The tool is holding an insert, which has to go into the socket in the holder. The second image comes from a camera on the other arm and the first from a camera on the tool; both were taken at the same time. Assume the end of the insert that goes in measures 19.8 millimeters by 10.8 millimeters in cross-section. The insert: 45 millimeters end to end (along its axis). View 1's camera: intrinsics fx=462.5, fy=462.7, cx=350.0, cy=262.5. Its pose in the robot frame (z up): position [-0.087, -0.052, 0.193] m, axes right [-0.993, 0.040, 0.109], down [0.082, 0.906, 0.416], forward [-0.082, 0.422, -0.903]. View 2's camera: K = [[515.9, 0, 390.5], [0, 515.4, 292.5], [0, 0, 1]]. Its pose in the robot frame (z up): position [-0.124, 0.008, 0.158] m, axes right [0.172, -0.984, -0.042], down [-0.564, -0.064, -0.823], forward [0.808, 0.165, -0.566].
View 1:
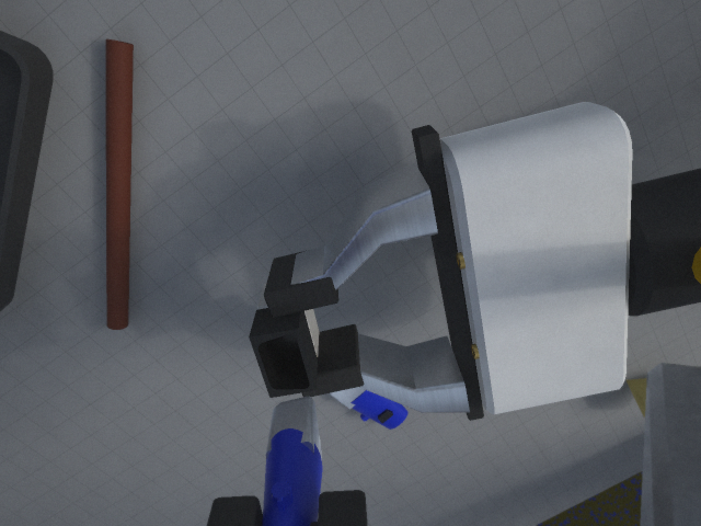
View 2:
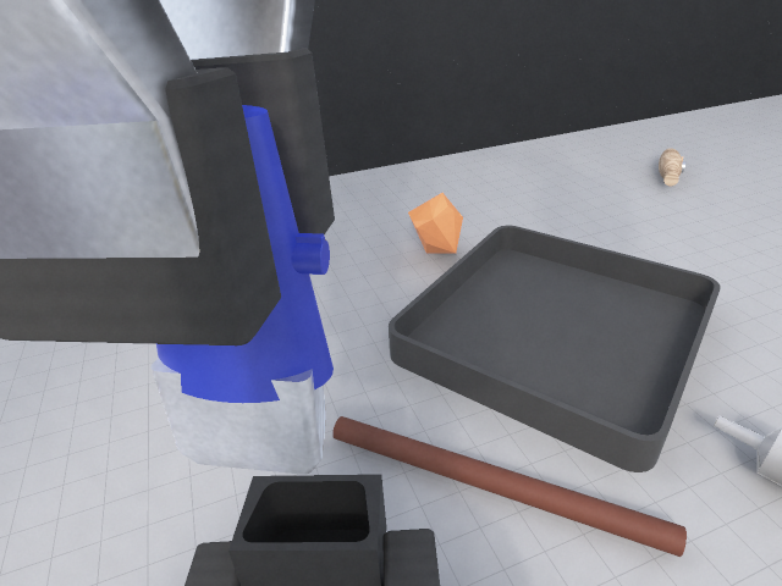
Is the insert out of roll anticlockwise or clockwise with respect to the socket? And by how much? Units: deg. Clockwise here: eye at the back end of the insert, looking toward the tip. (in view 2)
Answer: clockwise, 6 degrees
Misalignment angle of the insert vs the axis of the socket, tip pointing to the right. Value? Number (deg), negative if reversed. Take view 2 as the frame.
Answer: -2
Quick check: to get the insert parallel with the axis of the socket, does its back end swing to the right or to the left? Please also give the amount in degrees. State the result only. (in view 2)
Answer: left, 2 degrees
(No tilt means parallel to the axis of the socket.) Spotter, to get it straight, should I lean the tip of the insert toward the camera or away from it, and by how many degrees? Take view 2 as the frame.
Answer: Toward the camera, 2°
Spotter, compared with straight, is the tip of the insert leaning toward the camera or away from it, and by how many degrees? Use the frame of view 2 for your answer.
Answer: Away from the camera, 2°
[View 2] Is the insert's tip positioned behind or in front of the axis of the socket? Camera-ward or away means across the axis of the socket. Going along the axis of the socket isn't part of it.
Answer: in front
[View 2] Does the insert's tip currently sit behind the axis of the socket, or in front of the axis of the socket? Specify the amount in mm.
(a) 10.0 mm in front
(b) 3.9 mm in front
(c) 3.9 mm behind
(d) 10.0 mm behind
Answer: b
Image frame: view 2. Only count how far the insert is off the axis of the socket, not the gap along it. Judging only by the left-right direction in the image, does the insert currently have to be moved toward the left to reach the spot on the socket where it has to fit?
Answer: No
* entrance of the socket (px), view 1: [283, 364]
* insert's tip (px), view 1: [298, 422]
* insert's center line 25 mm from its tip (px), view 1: [291, 507]
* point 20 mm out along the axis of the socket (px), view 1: [276, 413]
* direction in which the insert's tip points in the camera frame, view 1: [-0.04, -0.41, 0.91]
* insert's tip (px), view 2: [262, 443]
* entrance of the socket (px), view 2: [310, 510]
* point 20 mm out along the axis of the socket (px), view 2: [292, 423]
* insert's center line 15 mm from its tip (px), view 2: [245, 360]
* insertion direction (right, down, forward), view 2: [0.06, 0.87, 0.49]
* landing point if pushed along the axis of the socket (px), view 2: [286, 538]
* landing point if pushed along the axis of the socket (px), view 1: [303, 369]
